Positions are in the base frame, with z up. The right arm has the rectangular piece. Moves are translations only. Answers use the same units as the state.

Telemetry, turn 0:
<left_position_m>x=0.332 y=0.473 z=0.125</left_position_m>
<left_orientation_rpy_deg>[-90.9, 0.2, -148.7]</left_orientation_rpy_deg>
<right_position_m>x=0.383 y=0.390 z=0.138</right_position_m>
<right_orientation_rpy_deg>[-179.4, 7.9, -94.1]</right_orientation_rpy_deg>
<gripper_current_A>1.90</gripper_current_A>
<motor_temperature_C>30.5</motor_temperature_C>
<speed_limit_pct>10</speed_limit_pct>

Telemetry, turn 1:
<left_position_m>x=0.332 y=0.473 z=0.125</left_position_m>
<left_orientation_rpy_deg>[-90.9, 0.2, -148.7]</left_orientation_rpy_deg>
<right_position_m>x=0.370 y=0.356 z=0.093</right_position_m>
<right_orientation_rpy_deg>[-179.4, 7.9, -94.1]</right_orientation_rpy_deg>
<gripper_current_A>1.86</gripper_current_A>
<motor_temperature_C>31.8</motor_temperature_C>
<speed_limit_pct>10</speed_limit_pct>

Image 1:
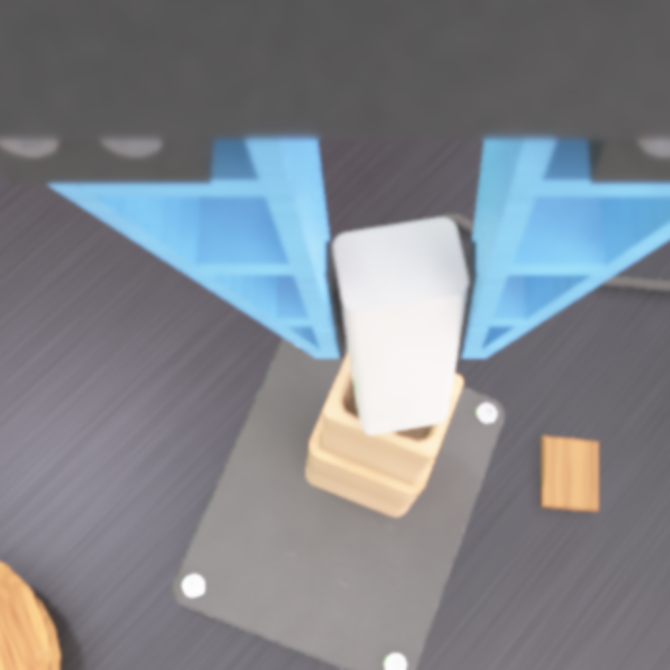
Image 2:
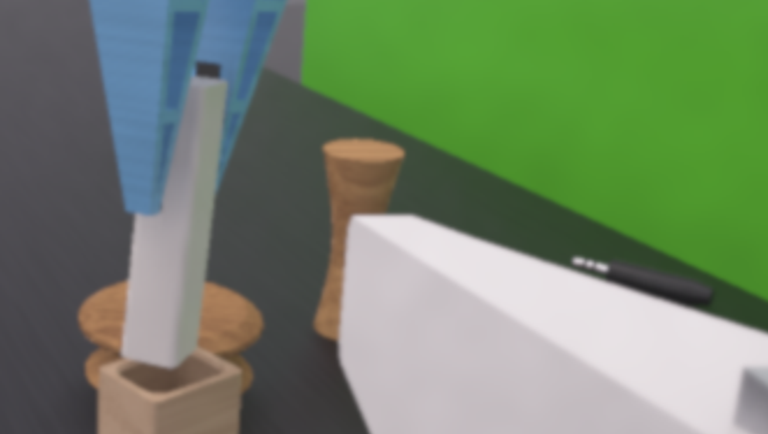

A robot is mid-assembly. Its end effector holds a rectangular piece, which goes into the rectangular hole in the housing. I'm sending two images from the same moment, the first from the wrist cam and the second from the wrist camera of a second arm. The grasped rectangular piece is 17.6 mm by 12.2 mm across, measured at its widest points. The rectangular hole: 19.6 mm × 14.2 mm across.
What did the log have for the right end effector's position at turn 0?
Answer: x=0.383 y=0.390 z=0.138

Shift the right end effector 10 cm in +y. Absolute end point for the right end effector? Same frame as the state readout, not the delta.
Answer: x=0.370 y=0.456 z=0.093

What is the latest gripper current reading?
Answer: 1.86 A
